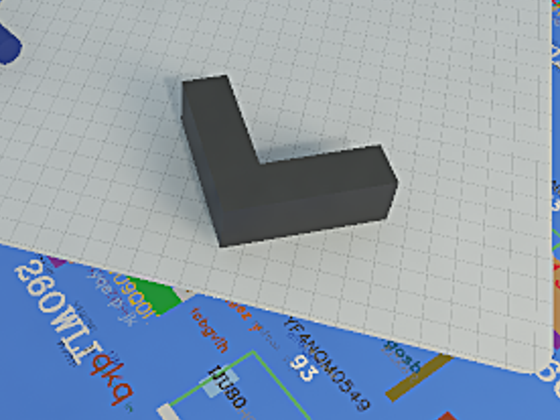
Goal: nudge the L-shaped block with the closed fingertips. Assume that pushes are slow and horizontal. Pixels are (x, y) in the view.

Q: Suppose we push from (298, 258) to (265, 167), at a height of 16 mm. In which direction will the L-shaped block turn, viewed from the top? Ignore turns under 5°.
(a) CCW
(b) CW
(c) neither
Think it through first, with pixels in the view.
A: In the view, it goes mostly up.
The center of mass is at (264, 171).
The push's line passes through the center of mass.
Pushing up, through the center of mass, slides it with almost no turn.
Answer: c
